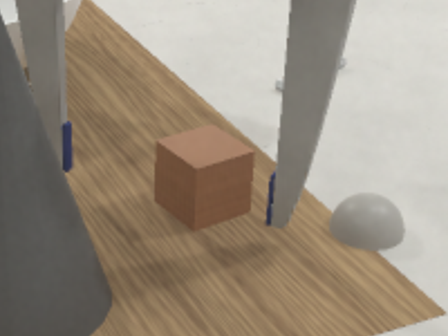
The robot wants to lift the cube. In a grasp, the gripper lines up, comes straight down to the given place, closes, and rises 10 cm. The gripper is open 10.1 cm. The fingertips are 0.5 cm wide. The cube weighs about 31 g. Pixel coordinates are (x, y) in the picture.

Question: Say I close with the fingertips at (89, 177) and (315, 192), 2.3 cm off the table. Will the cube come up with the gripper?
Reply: No
